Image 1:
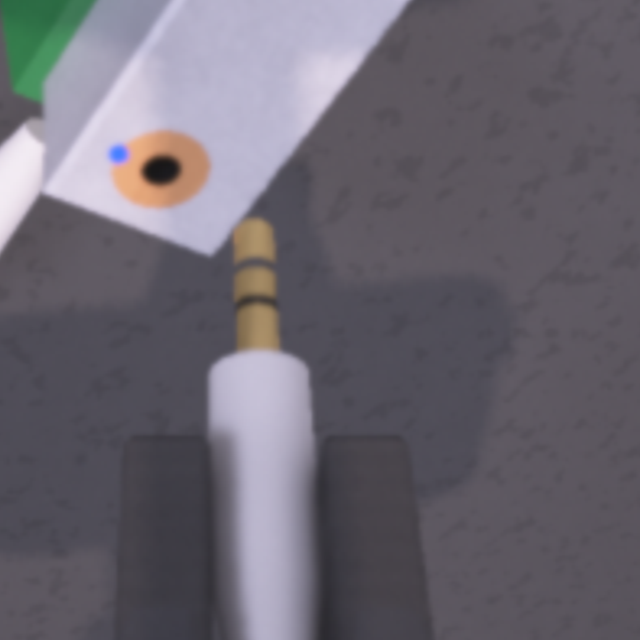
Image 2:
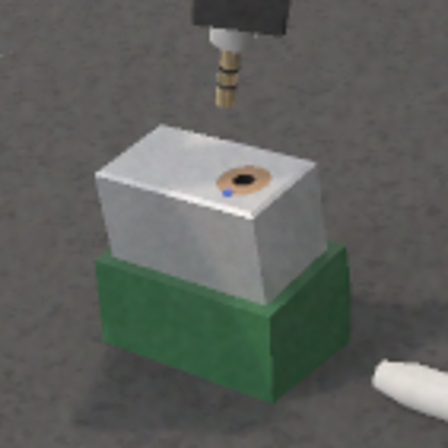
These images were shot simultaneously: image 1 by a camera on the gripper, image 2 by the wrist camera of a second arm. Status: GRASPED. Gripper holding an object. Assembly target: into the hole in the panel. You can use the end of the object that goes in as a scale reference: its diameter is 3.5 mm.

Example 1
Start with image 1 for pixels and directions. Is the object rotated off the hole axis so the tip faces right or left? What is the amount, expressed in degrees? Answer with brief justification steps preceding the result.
Tip at (253, 226)
30 mm back along its center line: (267, 588)
If it were straight, that would be at (318, 532)
The difference has a component of 58.2 px left
At about 14.26 px/mm, that's 58.2 / 14.26 = 4.1 mm
Its tail end leans asin(4.1 / 30) = 8° that way, so its tip points right
Answer: 8° right
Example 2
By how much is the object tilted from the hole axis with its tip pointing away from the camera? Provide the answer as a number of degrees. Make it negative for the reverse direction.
-14
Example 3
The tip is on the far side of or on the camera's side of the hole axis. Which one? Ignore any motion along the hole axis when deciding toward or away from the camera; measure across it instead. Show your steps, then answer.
Image 1: tip at (253, 226), hole at (161, 170)
Image 2: tip at (224, 104), hole at (243, 180)
Let g be the gap along the axis, d the offset away from image 1's camera, and s the offset to the right in image 1
s ≈ 7.8 mm
In image 1 it looks 6.0 mm out along the axis: 0.65 g + 0.76 d - 0.04 s = 6.0
In image 2 it looks 14.0 mm out along the axis: 0.86 g - 0.02 d + 0.51 s = 14.0
Solving: g = 11.6 mm, d = -1.6 mm
Answer: Camera's side
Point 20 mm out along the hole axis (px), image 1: (179, 324)
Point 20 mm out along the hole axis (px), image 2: (228, 81)
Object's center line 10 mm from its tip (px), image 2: (230, 58)
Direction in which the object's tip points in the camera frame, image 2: [-0.08, 0.70, 0.71]
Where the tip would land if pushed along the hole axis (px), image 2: (233, 160)
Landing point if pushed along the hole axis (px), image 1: (236, 144)
